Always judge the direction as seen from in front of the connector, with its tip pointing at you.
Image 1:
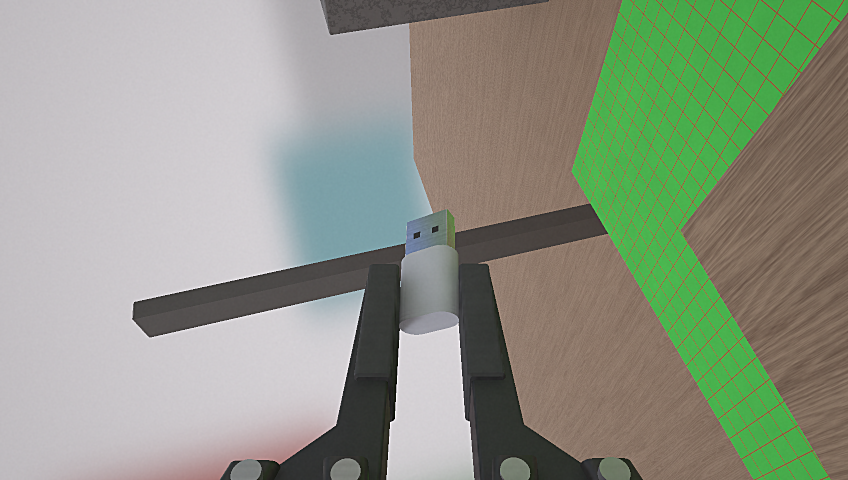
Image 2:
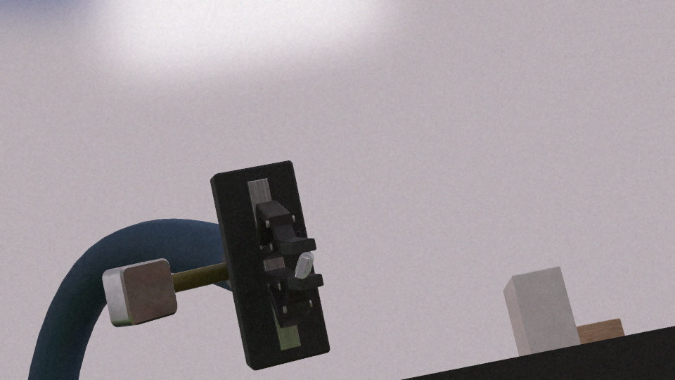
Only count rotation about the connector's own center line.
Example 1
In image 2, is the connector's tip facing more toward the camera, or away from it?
Toward

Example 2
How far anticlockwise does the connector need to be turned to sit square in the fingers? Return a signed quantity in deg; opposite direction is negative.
29

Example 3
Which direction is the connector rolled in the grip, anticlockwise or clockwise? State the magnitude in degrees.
Clockwise, 29°
